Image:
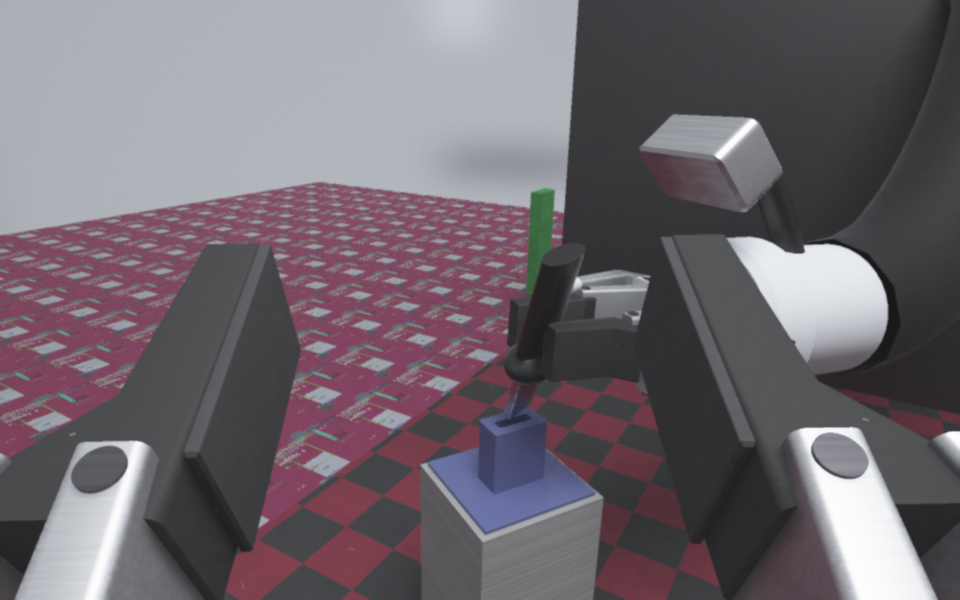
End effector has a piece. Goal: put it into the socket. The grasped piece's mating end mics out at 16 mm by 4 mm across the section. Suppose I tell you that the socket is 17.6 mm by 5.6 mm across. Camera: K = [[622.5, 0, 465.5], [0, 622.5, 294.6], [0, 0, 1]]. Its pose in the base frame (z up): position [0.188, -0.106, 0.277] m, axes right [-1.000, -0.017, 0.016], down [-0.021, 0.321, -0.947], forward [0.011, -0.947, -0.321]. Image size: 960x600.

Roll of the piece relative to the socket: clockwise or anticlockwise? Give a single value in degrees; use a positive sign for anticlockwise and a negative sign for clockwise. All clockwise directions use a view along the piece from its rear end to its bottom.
19.9
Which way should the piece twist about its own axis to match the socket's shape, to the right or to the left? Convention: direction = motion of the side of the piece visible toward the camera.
Left
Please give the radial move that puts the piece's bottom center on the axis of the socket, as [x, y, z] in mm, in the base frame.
[1.3, -1.0, 0.0]
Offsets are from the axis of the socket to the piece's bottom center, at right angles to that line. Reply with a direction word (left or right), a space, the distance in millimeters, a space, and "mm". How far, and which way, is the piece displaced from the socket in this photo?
right 1.4 mm
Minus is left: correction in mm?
-1.4 mm
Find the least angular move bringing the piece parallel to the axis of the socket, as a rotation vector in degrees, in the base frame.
[16, 9, 0]
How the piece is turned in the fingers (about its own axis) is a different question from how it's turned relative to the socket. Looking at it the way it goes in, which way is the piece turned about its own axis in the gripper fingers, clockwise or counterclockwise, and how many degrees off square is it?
26.9° counterclockwise
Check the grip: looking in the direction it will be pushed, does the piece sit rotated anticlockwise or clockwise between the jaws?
It sits rotated anticlockwise between the jaws.
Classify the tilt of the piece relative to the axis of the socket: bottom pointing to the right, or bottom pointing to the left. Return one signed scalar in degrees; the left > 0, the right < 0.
10.2
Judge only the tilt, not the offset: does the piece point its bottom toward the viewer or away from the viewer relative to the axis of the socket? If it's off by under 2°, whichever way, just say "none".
Away
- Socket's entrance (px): [513, 420]
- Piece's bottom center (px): [517, 409]
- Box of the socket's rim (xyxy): [493, 413, 533, 428]
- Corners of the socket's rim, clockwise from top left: [493, 422], [526, 413], [533, 418], [499, 428]
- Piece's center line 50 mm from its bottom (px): [543, 320]
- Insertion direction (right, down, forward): [-0.02, 0.95, 0.32]
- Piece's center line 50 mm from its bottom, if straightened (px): [522, 302]
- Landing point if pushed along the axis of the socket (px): [516, 421]
